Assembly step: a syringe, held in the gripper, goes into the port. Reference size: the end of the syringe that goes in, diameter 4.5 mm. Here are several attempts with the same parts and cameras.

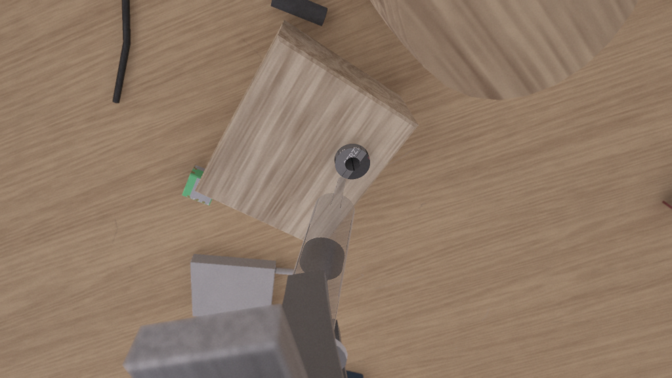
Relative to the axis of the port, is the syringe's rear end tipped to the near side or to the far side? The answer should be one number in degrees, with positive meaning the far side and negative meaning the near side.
1.3
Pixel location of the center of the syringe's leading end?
[341, 180]
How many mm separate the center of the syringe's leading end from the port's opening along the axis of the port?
1 mm

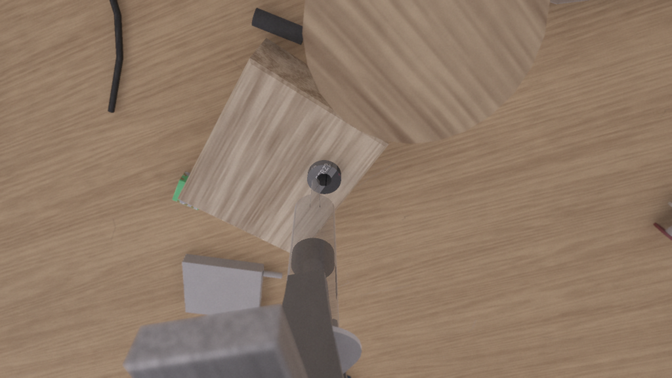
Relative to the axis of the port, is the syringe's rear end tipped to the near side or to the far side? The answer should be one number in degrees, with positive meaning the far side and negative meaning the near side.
1.1
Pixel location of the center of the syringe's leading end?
[315, 181]
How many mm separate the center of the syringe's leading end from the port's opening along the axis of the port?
2 mm

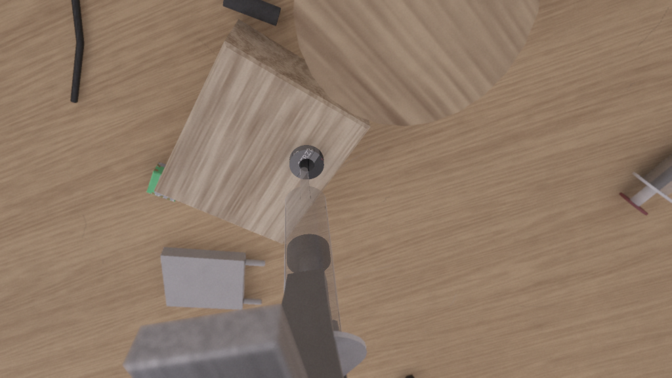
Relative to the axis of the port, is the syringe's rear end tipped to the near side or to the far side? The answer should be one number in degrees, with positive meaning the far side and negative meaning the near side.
3.5
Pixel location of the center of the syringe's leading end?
[303, 170]
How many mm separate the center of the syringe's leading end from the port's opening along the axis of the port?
4 mm

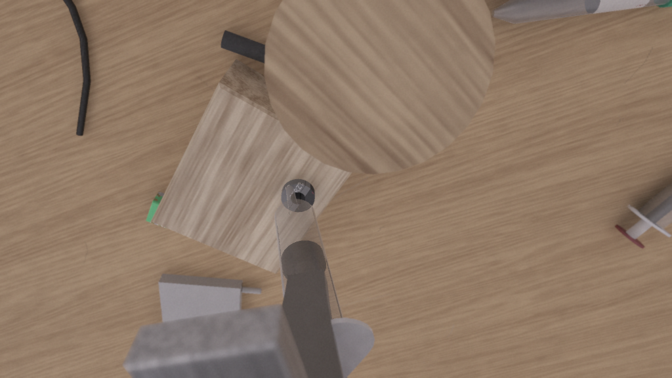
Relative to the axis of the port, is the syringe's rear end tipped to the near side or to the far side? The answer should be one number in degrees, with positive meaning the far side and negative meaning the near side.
-1.5
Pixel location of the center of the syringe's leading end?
[289, 188]
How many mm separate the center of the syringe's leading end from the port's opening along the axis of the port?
1 mm

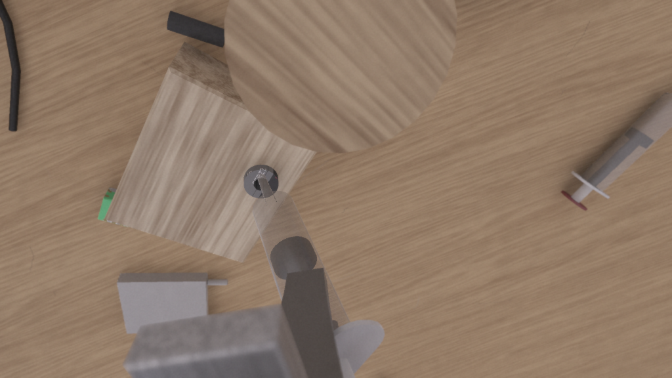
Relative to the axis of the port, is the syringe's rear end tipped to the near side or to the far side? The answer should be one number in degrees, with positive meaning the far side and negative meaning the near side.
2.7
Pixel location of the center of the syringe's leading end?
[261, 177]
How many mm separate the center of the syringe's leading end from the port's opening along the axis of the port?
5 mm
